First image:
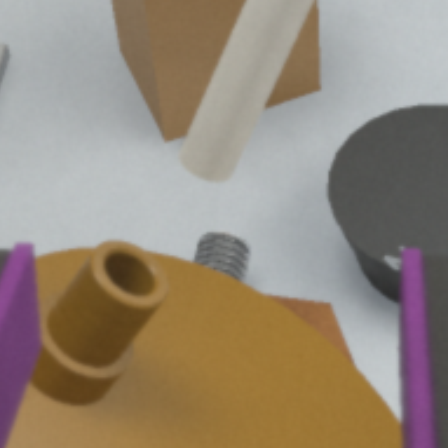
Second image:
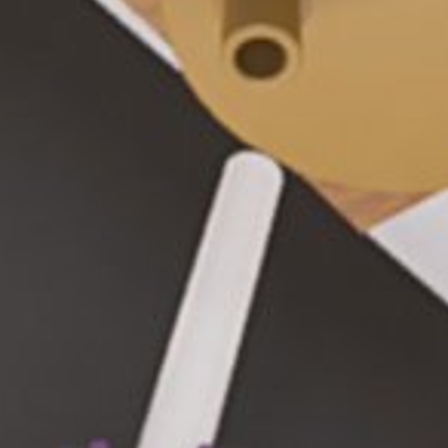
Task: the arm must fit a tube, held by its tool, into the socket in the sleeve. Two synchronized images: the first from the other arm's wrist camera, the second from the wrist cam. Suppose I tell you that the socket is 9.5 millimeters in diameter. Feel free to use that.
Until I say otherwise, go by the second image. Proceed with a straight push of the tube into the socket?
No. Tilt the tube's back end 10.3° right, pivoting on its tip. Move the tube 0.8 mm right and 1.4 mm towards the camera. Then push it straight in.
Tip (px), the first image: (205, 163)
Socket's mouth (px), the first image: (131, 272)
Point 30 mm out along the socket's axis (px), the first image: (221, 151)
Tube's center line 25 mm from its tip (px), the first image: (264, 35)
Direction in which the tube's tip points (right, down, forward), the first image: [-0.40, 0.80, 0.44]
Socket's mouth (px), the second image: (261, 60)
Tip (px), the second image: (253, 174)
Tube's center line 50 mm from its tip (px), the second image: (182, 422)
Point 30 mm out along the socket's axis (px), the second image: (258, 179)
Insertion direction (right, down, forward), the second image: [0.00, -0.77, 0.64]
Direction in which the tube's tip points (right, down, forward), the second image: [0.18, -0.74, 0.65]
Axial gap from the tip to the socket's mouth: 27.3 mm
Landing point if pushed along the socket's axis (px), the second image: (256, 66)
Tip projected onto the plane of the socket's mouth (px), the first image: (124, 273)
